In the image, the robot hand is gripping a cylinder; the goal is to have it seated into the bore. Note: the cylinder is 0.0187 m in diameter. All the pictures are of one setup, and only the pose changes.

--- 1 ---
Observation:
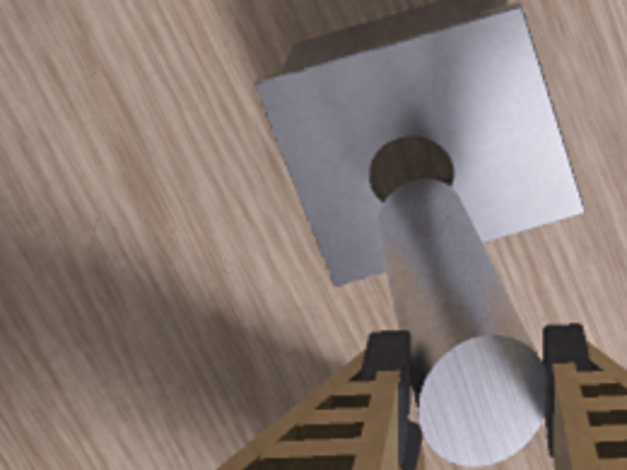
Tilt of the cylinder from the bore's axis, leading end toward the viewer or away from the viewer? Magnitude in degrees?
13° away
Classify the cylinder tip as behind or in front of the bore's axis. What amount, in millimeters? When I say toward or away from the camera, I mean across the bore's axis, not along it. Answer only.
3.9 mm behind
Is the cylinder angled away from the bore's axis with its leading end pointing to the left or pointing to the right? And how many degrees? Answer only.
9° left
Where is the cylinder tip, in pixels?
(421, 222)

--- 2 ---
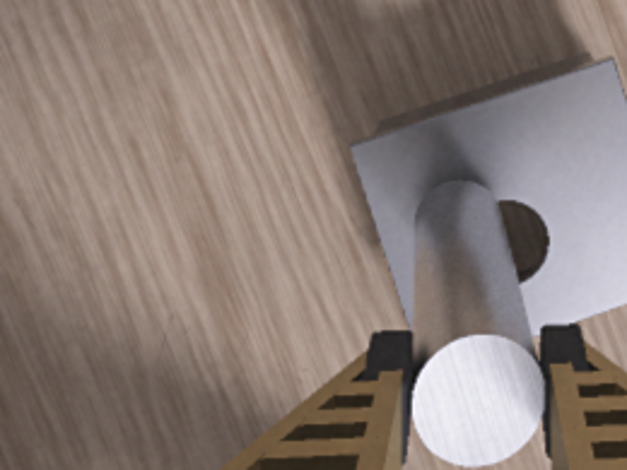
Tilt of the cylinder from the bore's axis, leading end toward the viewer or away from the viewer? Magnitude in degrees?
0°
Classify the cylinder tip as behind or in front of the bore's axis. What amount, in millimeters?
5.3 mm in front
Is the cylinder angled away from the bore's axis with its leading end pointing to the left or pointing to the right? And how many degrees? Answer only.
4° left
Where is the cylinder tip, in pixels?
(458, 223)

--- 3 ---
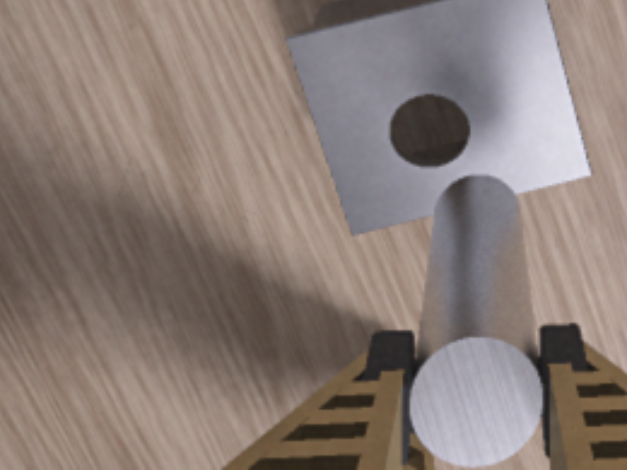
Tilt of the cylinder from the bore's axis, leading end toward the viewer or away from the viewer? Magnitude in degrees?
12° away
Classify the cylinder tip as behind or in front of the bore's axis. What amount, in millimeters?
6.7 mm behind
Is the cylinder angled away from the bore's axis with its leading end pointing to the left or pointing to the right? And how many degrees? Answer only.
0°
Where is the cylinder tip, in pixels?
(477, 217)

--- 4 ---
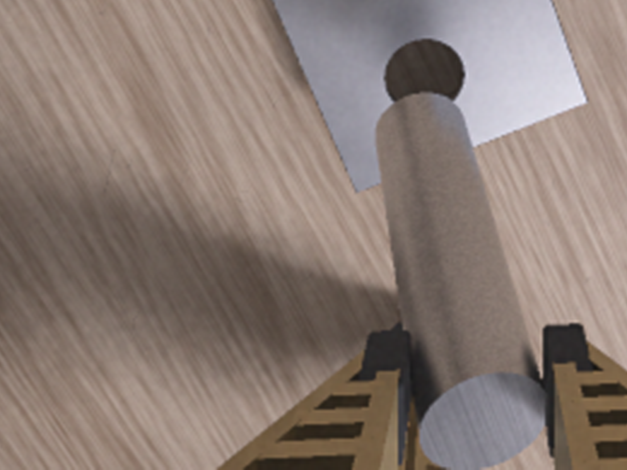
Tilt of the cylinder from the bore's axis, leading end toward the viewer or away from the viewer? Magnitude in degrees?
11° toward
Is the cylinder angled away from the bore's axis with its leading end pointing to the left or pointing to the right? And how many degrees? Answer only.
5° left
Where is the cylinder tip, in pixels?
(420, 131)

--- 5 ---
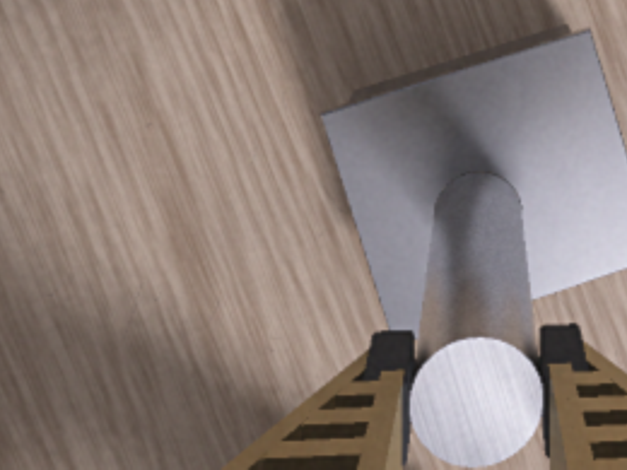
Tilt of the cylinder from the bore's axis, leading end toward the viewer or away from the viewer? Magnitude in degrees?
0°
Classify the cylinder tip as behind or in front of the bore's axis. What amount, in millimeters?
0.0 mm
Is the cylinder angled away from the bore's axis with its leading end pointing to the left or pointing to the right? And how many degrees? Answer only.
0°
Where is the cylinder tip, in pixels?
(477, 215)

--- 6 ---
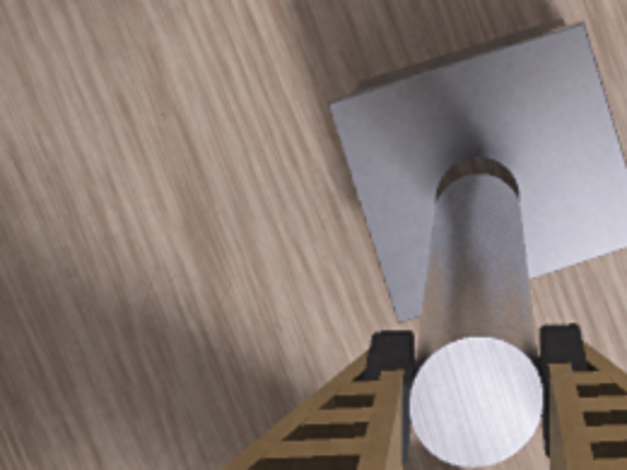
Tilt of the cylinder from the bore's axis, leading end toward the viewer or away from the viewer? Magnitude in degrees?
0°
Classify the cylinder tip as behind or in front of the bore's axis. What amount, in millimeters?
0.0 mm
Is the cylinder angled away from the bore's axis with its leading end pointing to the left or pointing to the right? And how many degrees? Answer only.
0°
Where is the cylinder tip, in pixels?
(477, 217)
